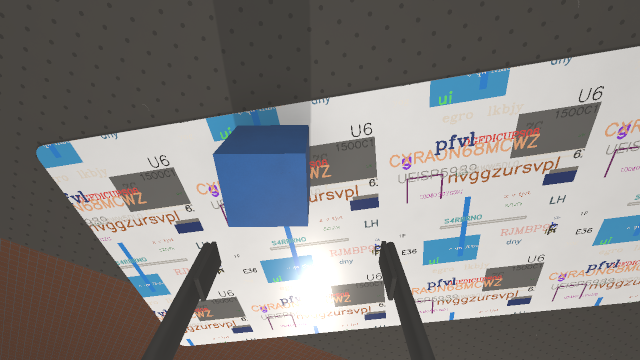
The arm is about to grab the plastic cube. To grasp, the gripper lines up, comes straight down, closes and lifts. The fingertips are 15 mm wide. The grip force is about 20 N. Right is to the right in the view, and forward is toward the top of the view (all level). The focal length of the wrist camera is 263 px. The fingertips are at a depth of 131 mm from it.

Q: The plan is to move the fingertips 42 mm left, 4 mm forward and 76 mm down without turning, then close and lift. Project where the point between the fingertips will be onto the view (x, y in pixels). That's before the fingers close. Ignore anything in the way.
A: (248, 173)

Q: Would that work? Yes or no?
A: No

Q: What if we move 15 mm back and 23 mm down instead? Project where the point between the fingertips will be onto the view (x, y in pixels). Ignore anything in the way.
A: (303, 241)

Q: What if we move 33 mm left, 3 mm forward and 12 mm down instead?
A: (237, 230)

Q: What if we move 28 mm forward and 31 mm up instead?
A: (290, 257)

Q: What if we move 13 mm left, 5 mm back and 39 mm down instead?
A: (282, 213)

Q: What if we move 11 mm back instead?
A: (300, 267)

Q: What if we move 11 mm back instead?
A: (300, 266)

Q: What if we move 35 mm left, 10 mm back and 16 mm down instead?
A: (240, 244)

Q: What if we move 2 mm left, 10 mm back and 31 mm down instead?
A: (300, 226)
